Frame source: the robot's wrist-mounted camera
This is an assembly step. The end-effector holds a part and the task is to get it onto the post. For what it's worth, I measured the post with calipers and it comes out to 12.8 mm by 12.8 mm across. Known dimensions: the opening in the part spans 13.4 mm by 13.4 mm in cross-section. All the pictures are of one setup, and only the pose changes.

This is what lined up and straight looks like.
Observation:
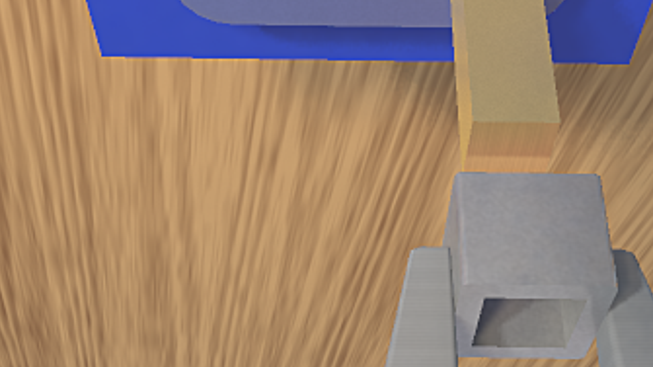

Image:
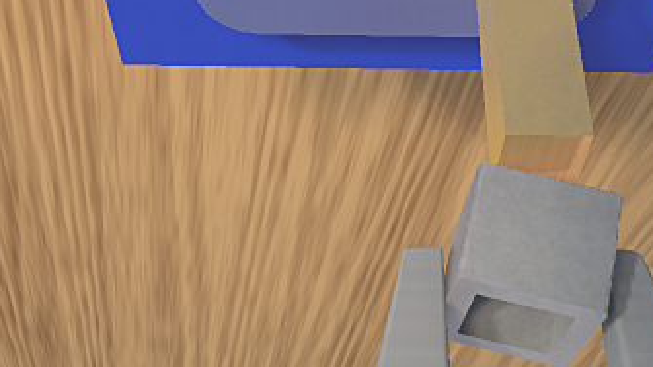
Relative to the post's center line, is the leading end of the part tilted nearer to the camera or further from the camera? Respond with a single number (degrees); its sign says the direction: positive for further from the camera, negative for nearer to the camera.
-2
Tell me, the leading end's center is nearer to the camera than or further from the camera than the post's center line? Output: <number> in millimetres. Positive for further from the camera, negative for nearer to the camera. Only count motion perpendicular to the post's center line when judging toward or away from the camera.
-2
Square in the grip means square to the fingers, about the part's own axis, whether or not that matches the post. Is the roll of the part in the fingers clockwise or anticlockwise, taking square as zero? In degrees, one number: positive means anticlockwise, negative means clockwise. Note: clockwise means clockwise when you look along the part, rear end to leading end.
-4
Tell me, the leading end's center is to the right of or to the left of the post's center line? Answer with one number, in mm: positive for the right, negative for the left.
-2
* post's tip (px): [541, 163]
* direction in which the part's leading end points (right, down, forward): [0.23, -0.88, 0.41]

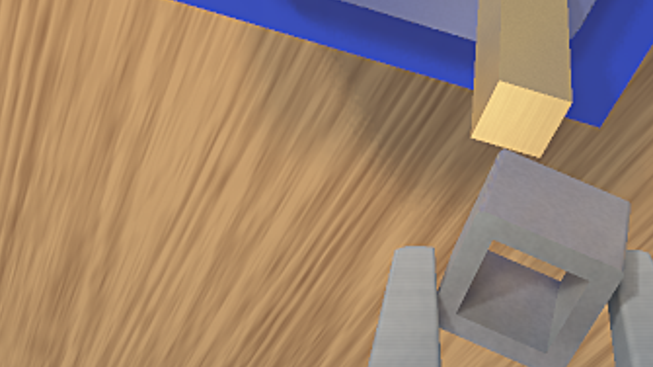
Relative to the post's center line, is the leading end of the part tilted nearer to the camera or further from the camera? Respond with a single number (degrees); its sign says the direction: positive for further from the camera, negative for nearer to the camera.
15
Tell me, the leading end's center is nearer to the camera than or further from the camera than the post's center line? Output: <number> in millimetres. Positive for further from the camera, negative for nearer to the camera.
-3
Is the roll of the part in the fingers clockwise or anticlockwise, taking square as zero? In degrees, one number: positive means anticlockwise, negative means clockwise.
-16
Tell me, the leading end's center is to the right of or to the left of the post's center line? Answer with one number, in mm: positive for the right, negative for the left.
3
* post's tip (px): [520, 120]
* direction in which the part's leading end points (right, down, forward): [0.29, -0.56, 0.77]

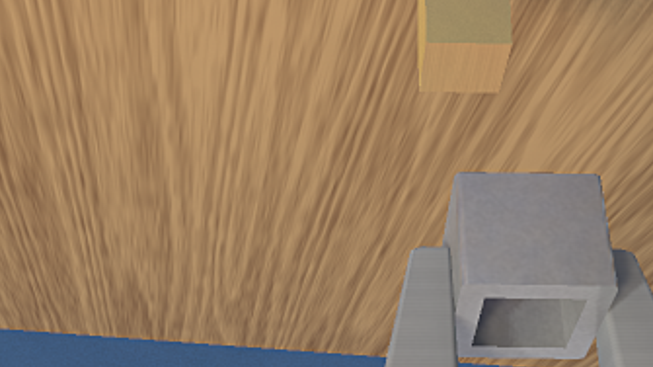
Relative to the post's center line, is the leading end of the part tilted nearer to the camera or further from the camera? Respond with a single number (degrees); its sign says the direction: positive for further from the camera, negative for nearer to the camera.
9
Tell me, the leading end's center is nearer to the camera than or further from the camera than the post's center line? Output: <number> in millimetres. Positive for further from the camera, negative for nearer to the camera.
1
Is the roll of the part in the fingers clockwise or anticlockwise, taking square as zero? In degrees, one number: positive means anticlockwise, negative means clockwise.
0
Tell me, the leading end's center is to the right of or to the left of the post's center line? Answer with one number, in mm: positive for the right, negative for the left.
7
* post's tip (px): [463, 68]
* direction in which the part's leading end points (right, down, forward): [0.01, -0.86, 0.51]

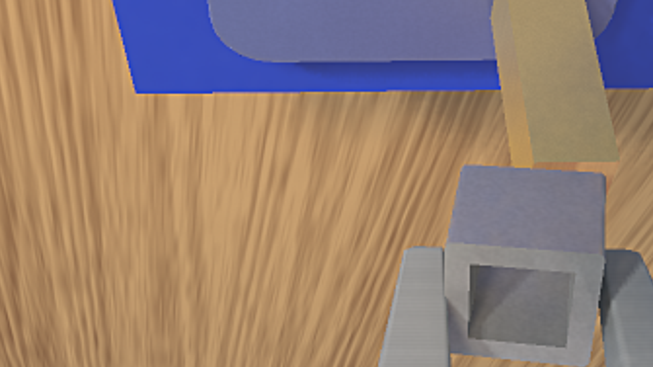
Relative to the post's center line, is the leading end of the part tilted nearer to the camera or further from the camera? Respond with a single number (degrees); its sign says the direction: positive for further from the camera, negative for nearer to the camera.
20
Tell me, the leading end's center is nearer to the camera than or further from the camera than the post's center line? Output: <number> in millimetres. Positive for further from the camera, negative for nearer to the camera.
-4
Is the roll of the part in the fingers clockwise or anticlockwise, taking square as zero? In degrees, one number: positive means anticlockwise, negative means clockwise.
4
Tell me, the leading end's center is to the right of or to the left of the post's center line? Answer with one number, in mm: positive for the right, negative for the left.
-7
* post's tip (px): [567, 188]
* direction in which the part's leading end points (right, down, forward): [0.21, -0.66, 0.72]

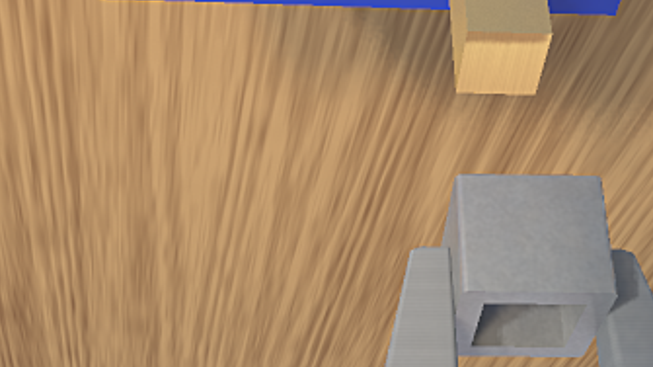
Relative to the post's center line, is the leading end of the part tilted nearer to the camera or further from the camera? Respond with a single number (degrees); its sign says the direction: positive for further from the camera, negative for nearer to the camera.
-5
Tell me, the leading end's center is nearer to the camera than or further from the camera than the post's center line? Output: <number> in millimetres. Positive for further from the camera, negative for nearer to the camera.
4
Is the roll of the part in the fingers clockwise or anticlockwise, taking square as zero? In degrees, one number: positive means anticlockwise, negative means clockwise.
0
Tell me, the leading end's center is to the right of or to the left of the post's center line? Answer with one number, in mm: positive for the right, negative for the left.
0
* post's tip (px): [502, 64]
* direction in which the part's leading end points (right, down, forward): [0.01, -0.89, 0.46]

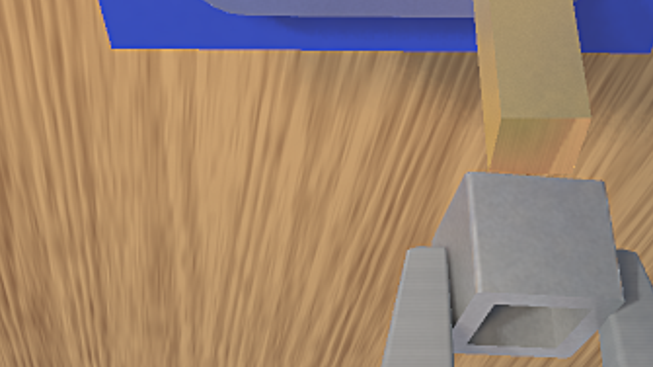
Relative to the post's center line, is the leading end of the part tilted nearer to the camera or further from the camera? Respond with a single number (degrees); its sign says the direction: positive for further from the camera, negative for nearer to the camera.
-4
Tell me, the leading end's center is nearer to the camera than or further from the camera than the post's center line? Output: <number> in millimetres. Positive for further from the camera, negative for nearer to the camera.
1
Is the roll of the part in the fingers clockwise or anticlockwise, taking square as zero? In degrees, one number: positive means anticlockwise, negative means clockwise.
-9
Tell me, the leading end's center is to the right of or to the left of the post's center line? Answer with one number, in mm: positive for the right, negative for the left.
-4
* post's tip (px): [538, 146]
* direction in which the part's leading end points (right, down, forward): [-0.02, -0.90, 0.43]

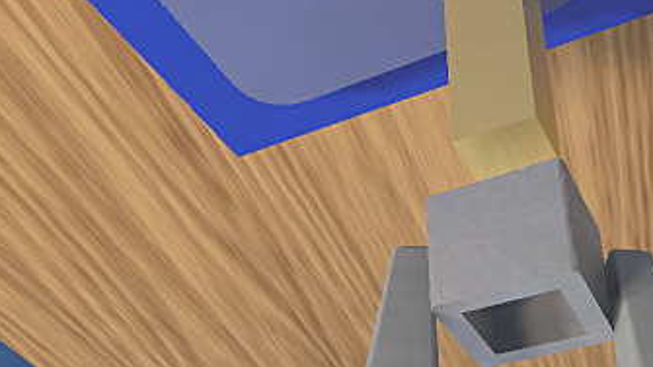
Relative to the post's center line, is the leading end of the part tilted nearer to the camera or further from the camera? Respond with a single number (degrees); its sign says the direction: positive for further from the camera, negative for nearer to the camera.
0
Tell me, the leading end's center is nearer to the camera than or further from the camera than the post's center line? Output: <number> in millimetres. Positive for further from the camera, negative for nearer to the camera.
0
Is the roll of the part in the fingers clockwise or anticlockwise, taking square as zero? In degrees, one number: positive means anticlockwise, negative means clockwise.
28
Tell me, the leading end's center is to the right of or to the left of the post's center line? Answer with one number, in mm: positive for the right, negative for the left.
0
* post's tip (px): [508, 154]
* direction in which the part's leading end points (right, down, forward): [0.01, -0.86, 0.51]
